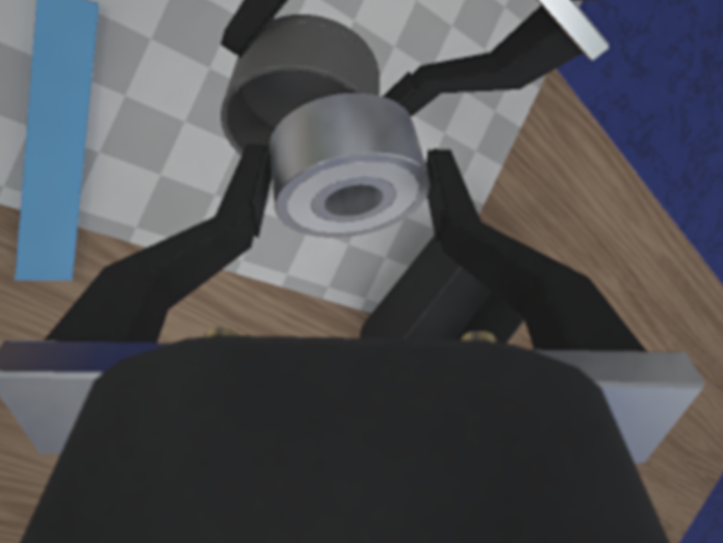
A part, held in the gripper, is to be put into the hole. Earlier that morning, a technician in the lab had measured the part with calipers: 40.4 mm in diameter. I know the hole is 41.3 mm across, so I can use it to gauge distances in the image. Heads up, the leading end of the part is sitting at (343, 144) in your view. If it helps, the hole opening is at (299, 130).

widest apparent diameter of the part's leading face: 146 px
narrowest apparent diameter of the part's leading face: 88 px
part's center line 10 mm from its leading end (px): (348, 173)
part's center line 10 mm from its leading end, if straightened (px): (340, 171)
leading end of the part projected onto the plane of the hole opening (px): (344, 131)

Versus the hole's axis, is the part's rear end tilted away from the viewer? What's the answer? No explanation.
yes

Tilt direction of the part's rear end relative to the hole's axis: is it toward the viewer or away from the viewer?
away

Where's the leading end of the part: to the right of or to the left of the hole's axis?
right

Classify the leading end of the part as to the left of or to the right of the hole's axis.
right

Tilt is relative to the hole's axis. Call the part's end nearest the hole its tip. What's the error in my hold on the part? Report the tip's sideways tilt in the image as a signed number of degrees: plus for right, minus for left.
-13°

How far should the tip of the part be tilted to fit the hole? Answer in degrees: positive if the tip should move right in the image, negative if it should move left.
+13°

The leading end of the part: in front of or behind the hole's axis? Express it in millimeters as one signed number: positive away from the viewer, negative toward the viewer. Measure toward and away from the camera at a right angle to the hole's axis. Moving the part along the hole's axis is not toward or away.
-1.9
